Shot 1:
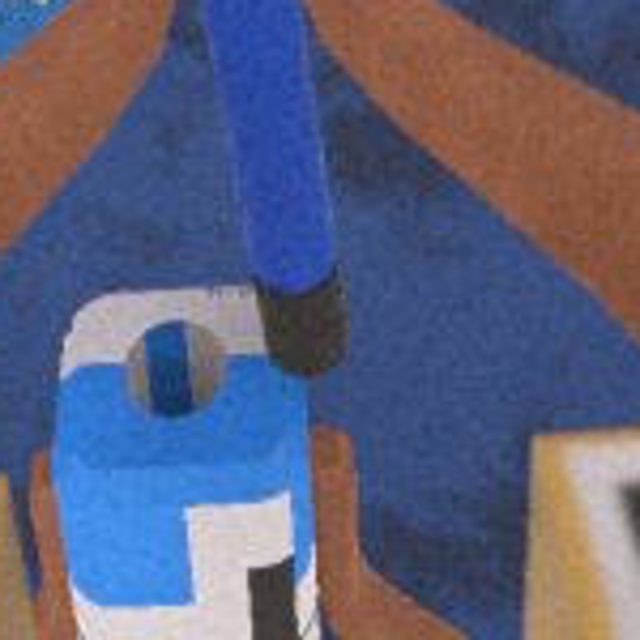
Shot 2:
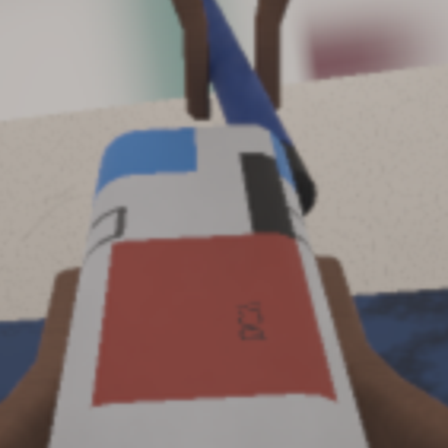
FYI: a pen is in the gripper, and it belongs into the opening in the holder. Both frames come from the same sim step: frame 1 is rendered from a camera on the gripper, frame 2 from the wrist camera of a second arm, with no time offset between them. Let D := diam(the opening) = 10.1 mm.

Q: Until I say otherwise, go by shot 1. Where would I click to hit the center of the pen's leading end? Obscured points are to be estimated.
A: (308, 344)

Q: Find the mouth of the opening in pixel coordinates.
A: (175, 366)

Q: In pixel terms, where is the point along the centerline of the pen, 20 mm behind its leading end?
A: (282, 188)

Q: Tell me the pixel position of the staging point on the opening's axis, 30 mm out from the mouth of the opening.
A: (149, 125)

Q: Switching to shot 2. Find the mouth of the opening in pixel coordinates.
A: (191, 202)

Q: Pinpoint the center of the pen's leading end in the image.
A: (288, 200)

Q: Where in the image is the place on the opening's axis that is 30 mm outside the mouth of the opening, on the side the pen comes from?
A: (188, 119)

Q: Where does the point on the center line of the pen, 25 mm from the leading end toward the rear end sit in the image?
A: (257, 131)

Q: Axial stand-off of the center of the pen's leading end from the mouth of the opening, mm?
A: 0.9 mm

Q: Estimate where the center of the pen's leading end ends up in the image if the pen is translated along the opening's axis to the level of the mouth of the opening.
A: (289, 203)

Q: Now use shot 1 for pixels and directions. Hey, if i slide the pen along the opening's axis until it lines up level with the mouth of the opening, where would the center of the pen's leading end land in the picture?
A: (308, 350)

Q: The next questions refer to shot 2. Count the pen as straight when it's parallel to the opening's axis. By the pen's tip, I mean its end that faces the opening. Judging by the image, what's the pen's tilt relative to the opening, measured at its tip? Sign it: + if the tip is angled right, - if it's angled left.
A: 5°

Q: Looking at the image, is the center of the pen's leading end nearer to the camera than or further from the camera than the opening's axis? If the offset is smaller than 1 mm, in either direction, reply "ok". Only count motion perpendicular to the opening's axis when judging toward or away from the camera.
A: Further

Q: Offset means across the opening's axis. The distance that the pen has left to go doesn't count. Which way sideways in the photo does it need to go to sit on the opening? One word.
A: left

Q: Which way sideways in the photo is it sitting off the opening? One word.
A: right

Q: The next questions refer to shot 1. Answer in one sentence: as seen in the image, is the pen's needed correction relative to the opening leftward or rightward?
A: Its needed correction is leftward.
